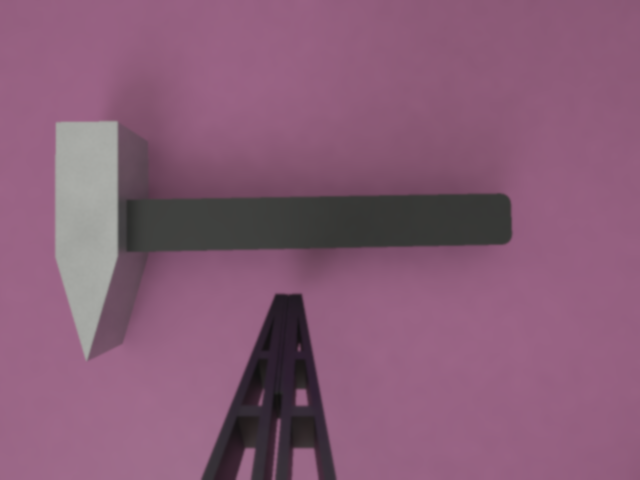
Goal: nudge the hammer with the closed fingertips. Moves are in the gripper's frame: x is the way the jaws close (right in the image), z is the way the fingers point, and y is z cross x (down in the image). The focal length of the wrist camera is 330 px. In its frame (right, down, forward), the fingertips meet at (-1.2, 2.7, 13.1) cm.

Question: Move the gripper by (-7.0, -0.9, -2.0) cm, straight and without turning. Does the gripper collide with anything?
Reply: No

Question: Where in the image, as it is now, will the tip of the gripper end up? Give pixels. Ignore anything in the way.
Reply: (69, 331)
